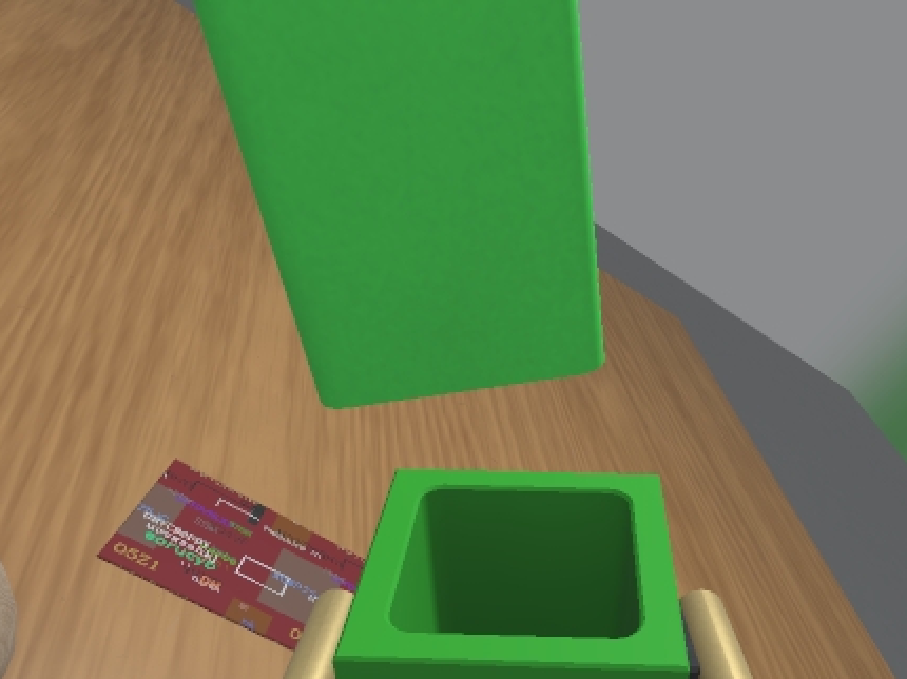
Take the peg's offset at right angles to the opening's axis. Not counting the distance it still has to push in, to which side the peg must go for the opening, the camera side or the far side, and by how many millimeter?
To the camera side, 5 mm.
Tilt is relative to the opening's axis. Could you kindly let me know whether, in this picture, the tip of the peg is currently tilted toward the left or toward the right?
The tip is tilted toward the right.
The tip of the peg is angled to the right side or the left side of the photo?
It is angled to the right side.
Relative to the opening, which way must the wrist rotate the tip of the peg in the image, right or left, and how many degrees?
Left, 7 degrees
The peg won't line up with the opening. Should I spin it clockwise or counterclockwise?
Spin it 6° clockwise.
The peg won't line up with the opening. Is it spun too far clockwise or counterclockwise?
It's spun 6° too far counterclockwise.
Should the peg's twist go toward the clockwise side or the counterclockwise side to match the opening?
clockwise
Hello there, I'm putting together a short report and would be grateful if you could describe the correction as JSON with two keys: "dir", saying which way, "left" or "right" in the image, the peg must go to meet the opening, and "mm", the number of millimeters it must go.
{"dir": "right", "mm": 6}
